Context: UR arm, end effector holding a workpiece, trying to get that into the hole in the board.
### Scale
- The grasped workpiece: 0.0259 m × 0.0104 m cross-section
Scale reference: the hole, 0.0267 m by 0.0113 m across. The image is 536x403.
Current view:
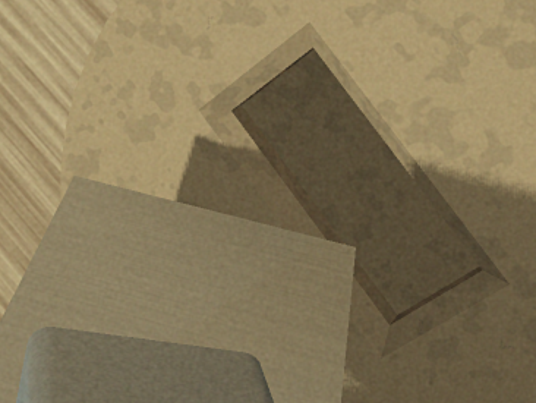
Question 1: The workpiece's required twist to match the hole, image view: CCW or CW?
CW

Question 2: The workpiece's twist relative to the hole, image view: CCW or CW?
CCW

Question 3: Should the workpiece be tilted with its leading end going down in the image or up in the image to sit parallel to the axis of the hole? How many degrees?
down, 15°

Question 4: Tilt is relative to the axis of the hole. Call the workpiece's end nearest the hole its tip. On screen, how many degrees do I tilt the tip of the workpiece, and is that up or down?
15°, down

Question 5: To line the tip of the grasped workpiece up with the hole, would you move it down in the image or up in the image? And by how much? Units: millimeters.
up, 3 mm

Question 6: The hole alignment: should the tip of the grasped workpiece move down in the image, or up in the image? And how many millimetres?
up, 3 mm

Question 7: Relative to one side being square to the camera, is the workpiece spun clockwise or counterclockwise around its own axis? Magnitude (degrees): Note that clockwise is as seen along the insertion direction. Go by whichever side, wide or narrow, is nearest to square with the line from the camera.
counterclockwise, 3°

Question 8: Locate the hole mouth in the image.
(345, 192)

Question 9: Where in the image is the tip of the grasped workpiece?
(202, 253)

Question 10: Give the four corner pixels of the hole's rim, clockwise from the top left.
(223, 114), (306, 50), (478, 276), (384, 332)

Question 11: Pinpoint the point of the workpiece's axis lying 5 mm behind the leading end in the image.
(193, 285)

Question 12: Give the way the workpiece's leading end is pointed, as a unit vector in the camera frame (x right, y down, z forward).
[0.26, -0.45, 0.86]

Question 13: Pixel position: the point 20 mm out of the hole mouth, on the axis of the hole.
(274, 254)

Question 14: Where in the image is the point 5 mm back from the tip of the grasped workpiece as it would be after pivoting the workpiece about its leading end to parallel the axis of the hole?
(180, 270)

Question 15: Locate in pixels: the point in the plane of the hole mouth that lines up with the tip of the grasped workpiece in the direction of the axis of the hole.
(258, 211)
